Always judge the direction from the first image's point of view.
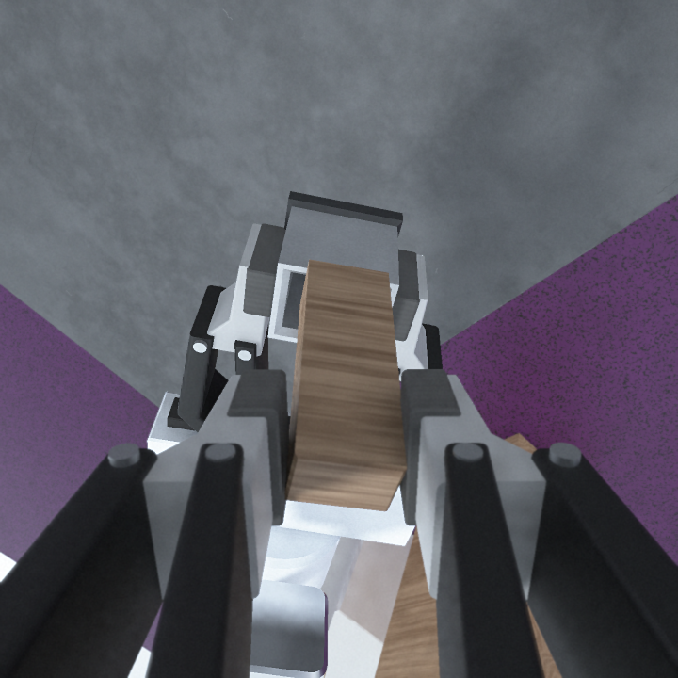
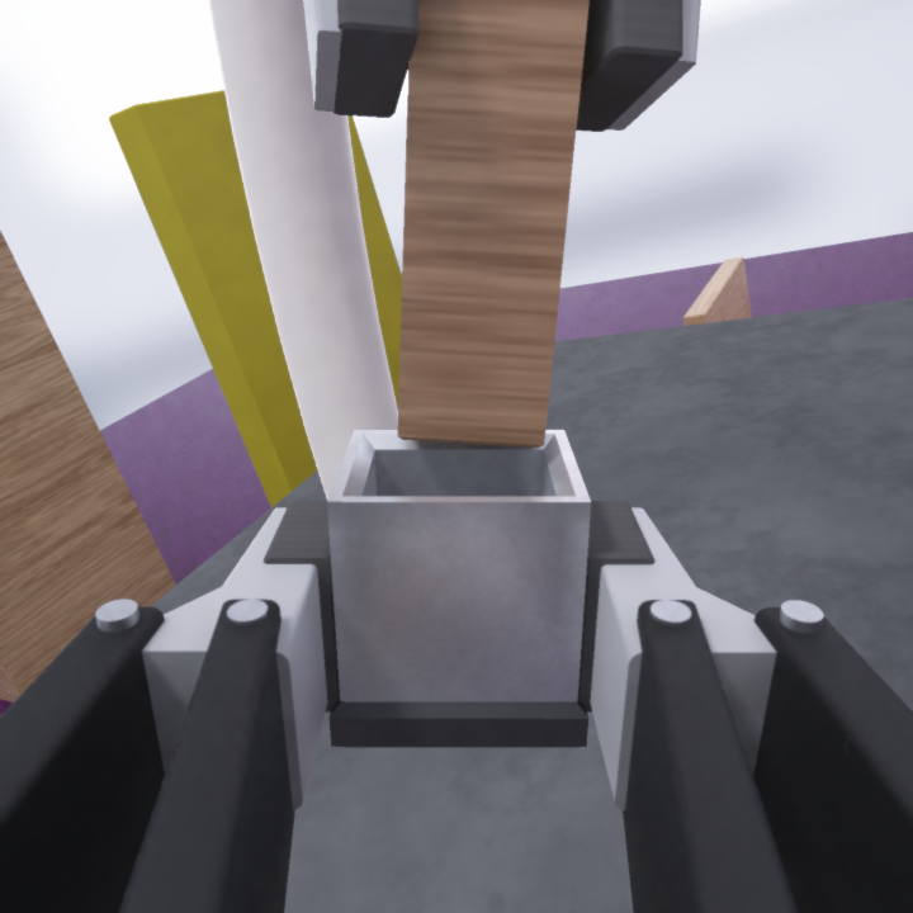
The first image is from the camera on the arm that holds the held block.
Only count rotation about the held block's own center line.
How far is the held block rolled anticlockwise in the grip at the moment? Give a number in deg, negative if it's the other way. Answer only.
-12
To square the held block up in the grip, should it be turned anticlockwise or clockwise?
anticlockwise
